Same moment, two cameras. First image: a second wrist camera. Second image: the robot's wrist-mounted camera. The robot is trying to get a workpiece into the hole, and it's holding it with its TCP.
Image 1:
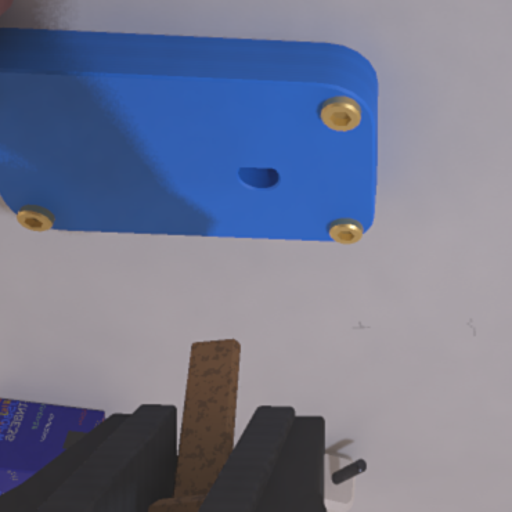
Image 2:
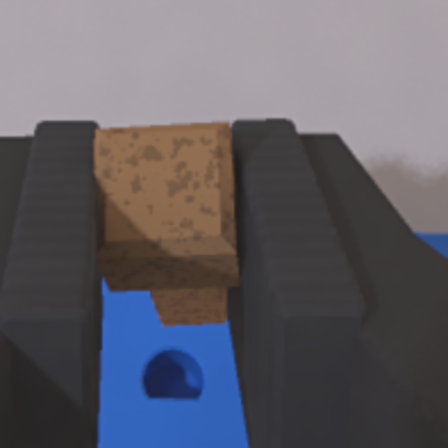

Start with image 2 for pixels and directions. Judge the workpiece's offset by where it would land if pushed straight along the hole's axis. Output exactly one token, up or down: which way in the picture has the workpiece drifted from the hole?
up
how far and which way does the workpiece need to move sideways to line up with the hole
0.6 mm left
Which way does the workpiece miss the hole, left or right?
right
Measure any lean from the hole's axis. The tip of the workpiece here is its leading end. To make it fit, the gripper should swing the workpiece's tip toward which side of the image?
Left
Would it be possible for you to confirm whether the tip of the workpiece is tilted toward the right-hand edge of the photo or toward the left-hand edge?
It is tilted toward the right-hand edge.
